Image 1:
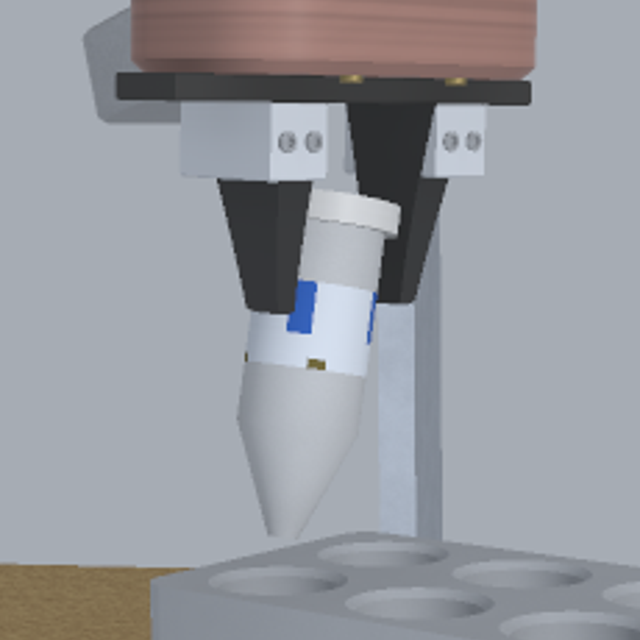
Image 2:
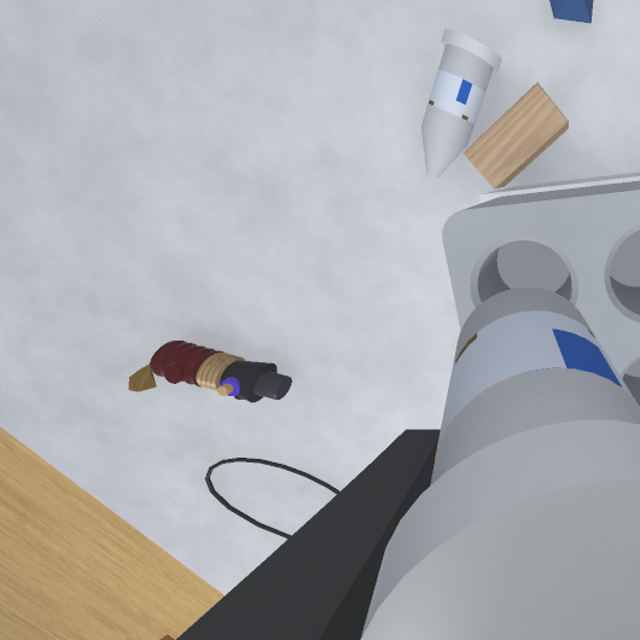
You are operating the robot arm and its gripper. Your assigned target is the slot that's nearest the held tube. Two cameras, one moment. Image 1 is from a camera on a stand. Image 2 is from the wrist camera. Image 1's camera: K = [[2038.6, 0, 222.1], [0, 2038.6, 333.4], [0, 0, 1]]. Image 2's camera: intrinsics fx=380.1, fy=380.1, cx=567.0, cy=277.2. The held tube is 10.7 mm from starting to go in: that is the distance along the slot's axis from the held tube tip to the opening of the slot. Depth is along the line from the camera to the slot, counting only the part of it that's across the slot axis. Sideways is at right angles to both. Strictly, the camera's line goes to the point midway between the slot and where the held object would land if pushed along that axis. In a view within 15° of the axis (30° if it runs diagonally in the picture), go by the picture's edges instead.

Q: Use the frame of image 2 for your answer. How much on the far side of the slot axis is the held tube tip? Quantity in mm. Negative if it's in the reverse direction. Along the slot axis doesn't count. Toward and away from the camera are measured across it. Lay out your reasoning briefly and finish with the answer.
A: Image 2: tip at (517, 308), slot at (524, 288)
Image 1: tip at (282, 536), slot at (278, 580)
Let g be the gap along the axis, d the offset away from image 2's camera, and s the offset to the right in image 2
s ≈ 0.2 mm
In image 2 it looks 5.8 mm out along the axis: 0.31 g + 0.95 d = 5.8
In image 1 it looks 10.0 mm out along the axis: 0.98 g - 0.19 d + 0.08 s = 10.0
Solving: g = 10.7 mm, d = 2.6 mm
Answer: 2.6
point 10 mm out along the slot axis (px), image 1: (277, 538)
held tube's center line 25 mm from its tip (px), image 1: (297, 430)
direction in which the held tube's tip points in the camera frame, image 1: [-0.13, 0.99, -0.04]
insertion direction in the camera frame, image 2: [0.00, -0.27, 0.96]
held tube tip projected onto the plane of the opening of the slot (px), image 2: (522, 296)
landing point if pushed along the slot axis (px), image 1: (283, 582)
